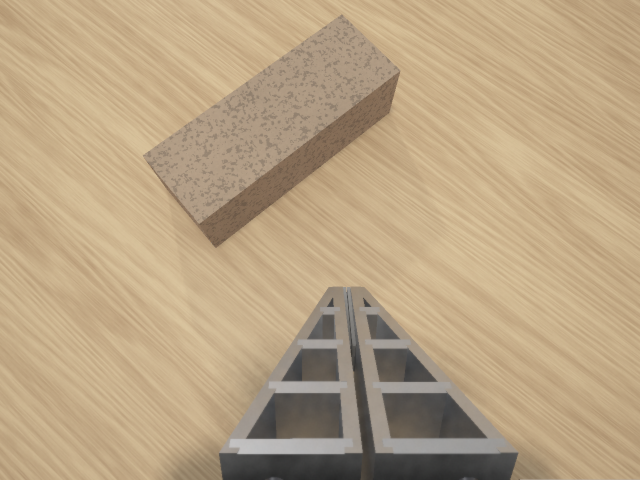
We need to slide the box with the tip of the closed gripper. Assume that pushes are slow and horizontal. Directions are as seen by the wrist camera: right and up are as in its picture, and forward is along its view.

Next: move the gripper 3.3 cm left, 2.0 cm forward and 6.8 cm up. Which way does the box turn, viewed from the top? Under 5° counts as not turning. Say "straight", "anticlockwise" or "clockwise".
clockwise

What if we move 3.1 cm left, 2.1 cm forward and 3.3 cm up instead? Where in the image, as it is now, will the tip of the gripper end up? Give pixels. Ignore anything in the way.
[257, 200]

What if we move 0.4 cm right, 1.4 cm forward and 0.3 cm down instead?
[355, 304]

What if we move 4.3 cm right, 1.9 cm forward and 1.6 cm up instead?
[463, 248]
